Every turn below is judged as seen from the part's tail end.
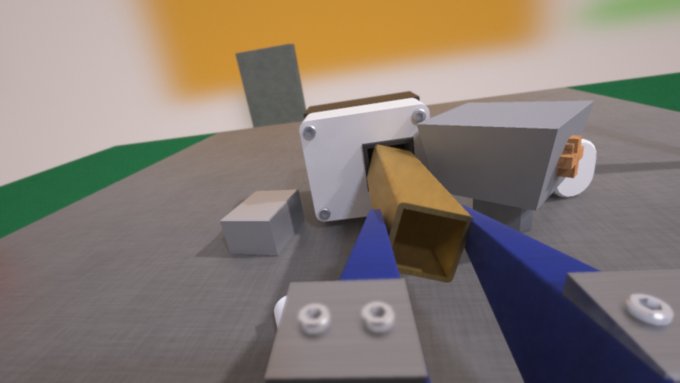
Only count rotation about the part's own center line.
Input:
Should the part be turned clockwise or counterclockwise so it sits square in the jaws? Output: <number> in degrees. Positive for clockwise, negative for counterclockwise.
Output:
-16

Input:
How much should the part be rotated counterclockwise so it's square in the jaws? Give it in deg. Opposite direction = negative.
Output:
16
